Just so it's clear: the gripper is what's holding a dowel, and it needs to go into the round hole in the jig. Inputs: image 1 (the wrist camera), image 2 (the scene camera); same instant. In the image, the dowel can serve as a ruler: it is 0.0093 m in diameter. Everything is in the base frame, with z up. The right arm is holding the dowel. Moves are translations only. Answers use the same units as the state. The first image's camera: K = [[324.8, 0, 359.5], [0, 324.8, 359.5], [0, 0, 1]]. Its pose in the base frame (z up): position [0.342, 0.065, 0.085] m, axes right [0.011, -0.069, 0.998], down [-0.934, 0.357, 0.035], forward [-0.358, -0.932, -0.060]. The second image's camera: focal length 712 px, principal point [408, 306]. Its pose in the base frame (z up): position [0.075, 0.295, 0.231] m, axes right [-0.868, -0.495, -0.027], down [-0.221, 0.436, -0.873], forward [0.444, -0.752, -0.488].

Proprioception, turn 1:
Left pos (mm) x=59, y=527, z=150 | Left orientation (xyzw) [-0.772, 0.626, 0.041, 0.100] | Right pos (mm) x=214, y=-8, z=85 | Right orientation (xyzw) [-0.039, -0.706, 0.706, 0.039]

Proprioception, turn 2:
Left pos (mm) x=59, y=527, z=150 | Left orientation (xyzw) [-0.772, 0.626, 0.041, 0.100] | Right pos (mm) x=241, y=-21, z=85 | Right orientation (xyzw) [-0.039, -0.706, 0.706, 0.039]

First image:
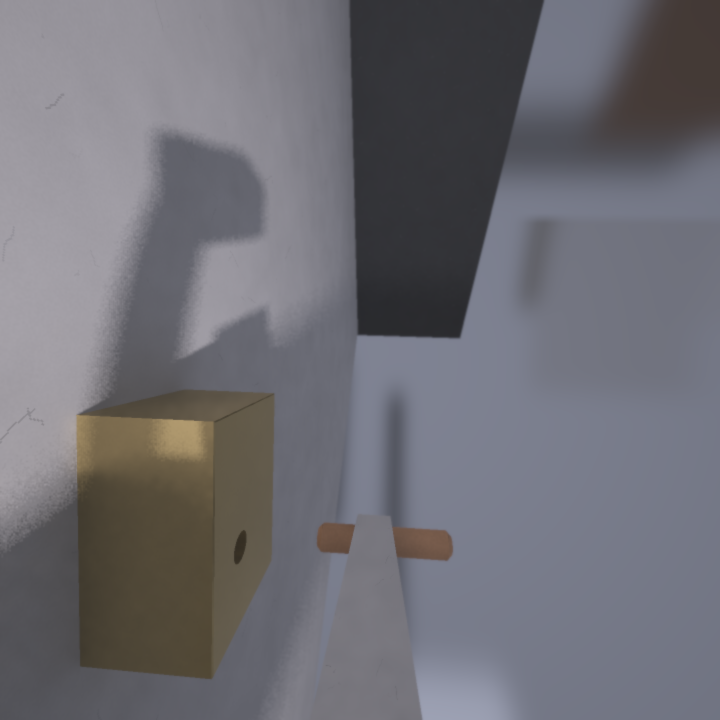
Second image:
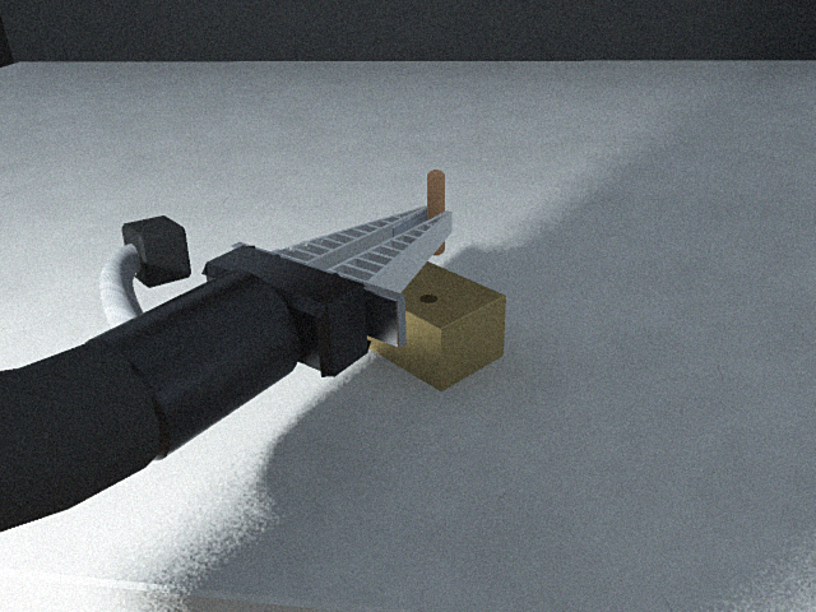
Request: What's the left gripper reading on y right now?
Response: 527 mm

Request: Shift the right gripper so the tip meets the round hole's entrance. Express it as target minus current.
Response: x=1, y=7, z=-25

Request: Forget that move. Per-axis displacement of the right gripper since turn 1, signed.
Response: x=27, y=-13, z=0
